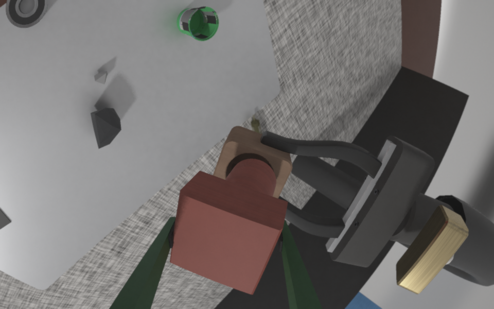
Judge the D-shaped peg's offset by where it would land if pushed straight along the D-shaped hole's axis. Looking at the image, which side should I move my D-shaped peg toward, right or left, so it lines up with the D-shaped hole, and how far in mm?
Left, 3.4 mm
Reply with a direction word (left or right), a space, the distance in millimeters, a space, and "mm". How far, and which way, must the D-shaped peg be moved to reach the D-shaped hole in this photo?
left 3.4 mm
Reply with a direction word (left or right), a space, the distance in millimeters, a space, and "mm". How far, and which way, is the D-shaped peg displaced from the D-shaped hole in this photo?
right 3.4 mm
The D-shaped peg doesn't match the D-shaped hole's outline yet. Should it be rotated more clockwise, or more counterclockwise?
It should be rotated more clockwise.
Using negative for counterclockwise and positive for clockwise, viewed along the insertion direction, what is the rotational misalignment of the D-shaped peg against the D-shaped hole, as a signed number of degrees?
-5°
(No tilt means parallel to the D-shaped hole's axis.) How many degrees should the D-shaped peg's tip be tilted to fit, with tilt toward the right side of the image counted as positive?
-9°
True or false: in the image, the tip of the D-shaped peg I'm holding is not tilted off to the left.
True
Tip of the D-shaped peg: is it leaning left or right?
Right.
